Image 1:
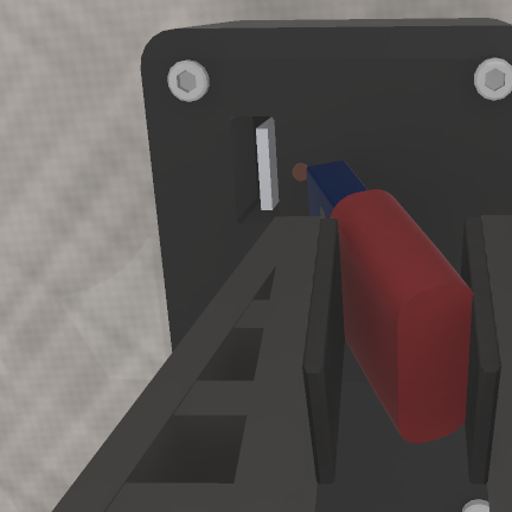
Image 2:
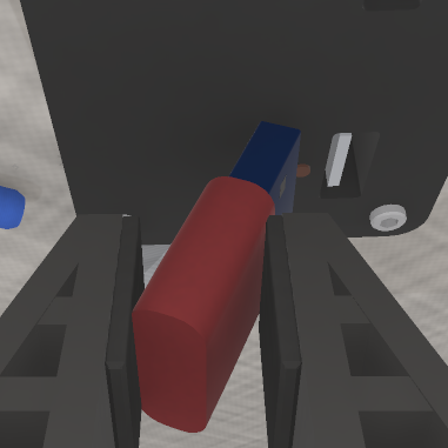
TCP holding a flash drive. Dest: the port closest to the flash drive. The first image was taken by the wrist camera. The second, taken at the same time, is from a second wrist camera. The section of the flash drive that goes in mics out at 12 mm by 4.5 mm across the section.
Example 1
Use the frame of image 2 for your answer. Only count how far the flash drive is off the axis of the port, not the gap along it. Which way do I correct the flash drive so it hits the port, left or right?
right

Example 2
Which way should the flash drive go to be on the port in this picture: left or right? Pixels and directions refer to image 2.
right

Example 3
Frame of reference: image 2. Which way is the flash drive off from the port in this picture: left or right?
left

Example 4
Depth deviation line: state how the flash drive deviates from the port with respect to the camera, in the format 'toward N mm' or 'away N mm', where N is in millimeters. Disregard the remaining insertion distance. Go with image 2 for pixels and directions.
toward 5.6 mm

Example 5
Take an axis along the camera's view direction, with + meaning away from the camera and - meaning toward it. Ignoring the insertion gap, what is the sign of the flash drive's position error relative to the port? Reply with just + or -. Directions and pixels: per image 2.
-

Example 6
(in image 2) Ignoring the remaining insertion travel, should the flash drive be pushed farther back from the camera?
Yes.

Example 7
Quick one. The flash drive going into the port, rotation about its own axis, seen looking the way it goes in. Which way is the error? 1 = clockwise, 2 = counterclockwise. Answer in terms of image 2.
2

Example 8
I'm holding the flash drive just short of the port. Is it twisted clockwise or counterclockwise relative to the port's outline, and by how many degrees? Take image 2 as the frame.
Counterclockwise, 3 degrees.

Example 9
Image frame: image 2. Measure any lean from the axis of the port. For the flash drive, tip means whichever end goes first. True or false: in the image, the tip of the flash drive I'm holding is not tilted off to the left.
True

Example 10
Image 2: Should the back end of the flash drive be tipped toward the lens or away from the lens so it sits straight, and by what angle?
Away from the lens, 19°
